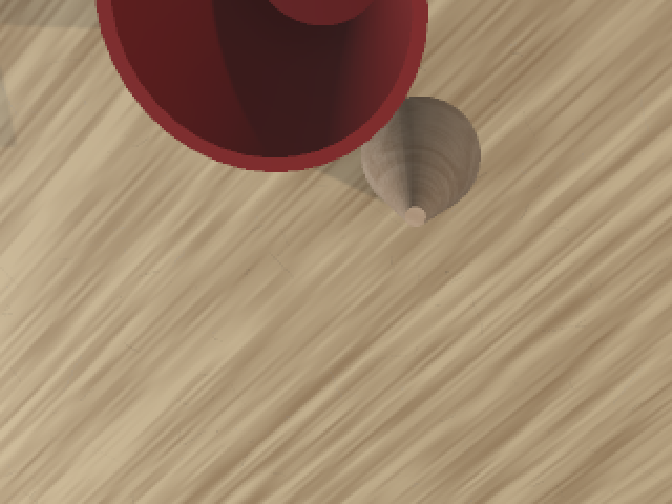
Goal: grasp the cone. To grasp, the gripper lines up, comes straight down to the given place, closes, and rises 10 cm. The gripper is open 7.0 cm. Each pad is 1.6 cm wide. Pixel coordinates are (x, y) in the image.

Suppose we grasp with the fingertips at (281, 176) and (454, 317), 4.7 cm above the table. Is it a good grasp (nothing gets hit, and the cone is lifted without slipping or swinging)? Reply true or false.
false
